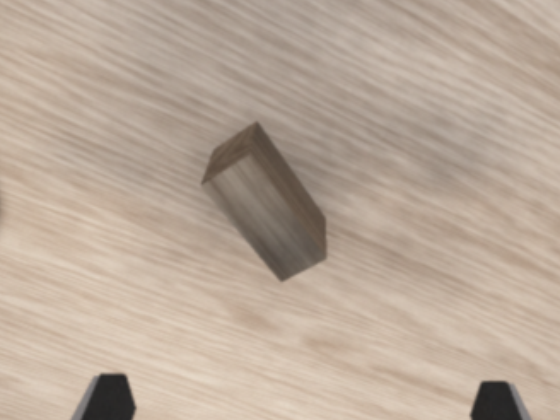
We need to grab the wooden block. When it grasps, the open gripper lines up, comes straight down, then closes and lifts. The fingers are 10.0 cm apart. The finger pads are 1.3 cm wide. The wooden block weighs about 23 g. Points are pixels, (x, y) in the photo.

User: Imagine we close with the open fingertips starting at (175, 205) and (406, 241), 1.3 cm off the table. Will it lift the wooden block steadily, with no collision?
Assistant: Yes
